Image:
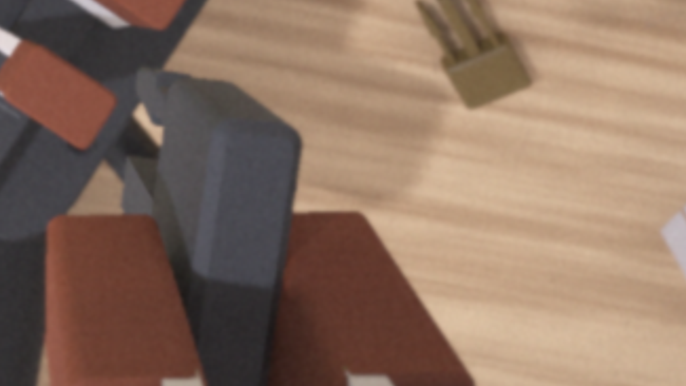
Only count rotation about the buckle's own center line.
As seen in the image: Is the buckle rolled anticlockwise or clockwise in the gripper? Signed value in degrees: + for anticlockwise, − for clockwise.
-7
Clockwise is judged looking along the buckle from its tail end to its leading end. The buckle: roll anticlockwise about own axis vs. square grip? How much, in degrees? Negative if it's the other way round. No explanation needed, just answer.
-7
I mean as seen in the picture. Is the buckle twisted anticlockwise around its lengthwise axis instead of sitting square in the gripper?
No
